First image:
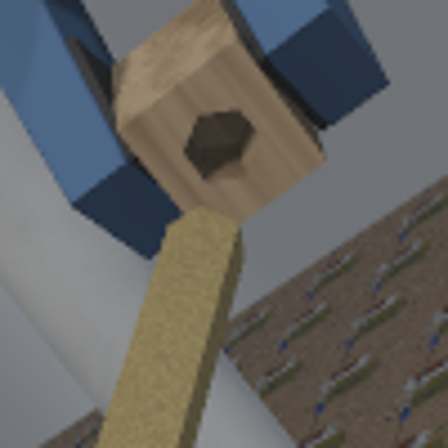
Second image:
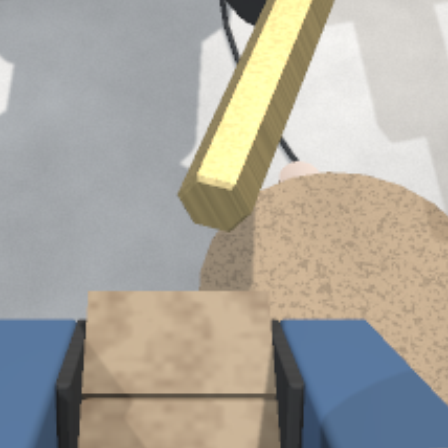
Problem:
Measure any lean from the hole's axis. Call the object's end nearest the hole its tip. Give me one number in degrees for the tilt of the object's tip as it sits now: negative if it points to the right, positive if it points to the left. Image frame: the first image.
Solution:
-16°
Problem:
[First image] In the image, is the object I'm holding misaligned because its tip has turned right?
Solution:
Yes
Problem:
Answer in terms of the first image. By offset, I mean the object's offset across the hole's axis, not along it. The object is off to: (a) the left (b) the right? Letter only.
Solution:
a
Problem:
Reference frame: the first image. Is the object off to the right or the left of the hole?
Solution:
It's off to the left.
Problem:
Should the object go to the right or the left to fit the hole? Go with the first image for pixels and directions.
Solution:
It should go to the right.
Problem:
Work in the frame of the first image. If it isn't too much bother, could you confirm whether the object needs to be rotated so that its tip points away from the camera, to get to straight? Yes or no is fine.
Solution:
Yes
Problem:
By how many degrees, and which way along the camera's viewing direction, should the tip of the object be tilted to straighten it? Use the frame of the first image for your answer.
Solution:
9° away from the camera
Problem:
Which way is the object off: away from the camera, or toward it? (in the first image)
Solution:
away
